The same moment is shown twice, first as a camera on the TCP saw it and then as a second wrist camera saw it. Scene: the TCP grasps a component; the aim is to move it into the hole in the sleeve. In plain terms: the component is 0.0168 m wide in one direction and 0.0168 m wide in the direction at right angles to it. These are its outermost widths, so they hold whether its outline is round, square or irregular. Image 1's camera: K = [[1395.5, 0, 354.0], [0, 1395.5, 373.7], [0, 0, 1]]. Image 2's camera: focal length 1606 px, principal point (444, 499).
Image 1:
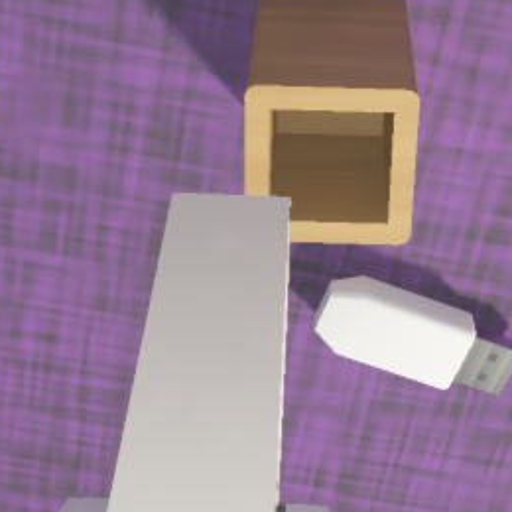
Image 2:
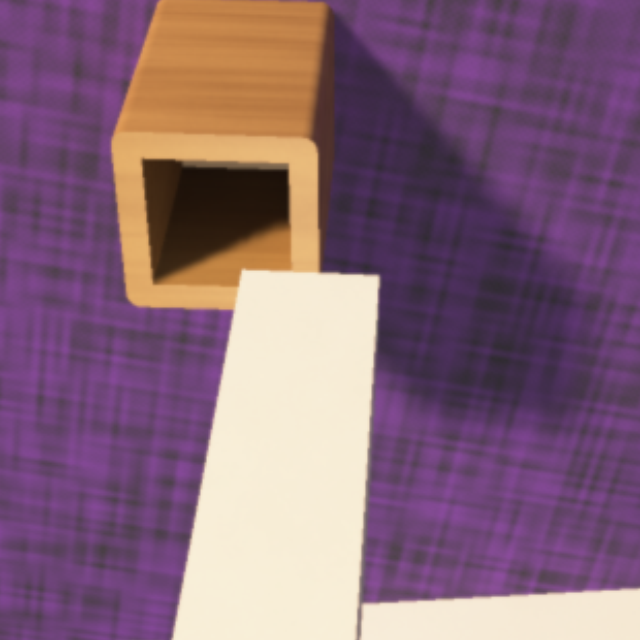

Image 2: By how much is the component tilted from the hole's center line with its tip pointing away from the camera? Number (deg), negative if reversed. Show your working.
If it were straight, the component would be seen about 34° from end-on
It's seen about 34° from end-on
Its rear end leans 34 - 34 = 0°
=> 0
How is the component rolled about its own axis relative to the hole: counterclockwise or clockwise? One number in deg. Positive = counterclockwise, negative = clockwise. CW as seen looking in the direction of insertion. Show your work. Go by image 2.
Across its tip, its midline runs from (244, 326) to (377, 332)
Matched to the hole, that would run from (244, 327) to (377, 331)
So it's rolled about 1° clockwise
=> -1
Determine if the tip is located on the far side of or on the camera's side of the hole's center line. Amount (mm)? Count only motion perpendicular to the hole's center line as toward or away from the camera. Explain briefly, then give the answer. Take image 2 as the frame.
Image 2: tip at (310, 329), hole at (218, 225)
Image 1: tip at (231, 246), hole at (330, 167)
Let g be the gap along the axis, d the offset away from image 2's camera, and s the offset to the right in image 2
s ≈ 14.1 mm
In image 2 it looks 10.1 mm out along the axis: 0.51 g + 0.86 d - 0.05 s = 10.1
In image 1 it looks 11.6 mm out along the axis: 0.43 g - 0.89 d - 0.17 s = 11.6
Solving: g = 26.3 mm, d = -3.0 mm
=> camera's side, 3.0 mm
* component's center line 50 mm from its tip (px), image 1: (207, 451)
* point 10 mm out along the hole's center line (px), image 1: (329, 195)
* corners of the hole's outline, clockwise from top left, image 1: (269, 108), (394, 112), (388, 224), (268, 220)
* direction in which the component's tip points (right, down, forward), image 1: [-0.02, -0.56, 0.83]
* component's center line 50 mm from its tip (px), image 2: (278, 602)
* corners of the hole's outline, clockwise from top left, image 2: (141, 158), (288, 163), (292, 288), (152, 284)
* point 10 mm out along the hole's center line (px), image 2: (211, 263)
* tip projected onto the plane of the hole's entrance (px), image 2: (322, 224)
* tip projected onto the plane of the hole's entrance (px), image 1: (241, 168)
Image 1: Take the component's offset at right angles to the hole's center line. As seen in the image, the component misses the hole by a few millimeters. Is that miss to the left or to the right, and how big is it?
To the left, 14.3 mm
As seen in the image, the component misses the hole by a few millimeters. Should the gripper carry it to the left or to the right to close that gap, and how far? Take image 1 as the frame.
To the right, 14.3 mm
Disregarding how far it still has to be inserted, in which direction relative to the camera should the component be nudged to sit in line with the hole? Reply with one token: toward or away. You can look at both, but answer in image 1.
toward
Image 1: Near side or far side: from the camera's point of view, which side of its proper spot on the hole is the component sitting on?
Far side
